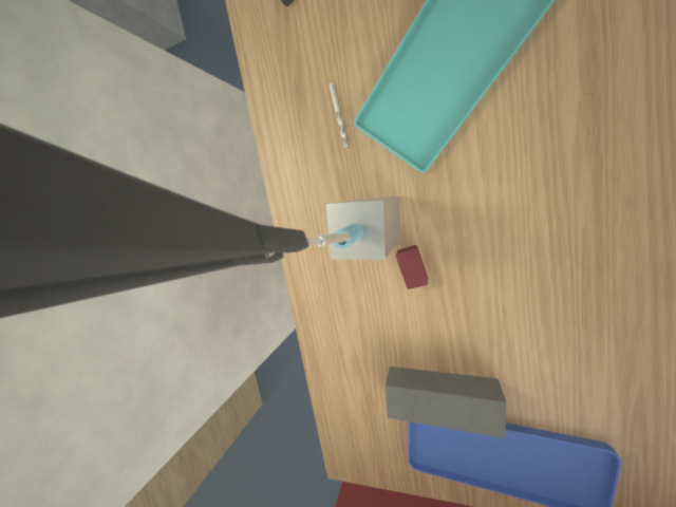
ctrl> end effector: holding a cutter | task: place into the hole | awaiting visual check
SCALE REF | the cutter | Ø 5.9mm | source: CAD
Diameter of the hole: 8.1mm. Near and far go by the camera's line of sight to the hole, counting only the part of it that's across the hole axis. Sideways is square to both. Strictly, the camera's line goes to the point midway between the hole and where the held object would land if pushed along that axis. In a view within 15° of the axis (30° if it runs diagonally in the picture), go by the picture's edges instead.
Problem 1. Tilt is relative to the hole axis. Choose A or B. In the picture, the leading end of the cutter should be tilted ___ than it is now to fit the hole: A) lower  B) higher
B

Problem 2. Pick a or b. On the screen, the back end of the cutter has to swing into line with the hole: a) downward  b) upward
a

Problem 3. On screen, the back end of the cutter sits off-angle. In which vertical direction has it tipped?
Up

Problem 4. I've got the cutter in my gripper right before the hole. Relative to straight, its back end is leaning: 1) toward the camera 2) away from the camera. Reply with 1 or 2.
2

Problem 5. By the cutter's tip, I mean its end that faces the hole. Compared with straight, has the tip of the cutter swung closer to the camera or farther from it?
closer

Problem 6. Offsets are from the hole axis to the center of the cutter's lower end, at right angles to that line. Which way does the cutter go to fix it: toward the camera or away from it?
Away from the camera, 7.4 mm.
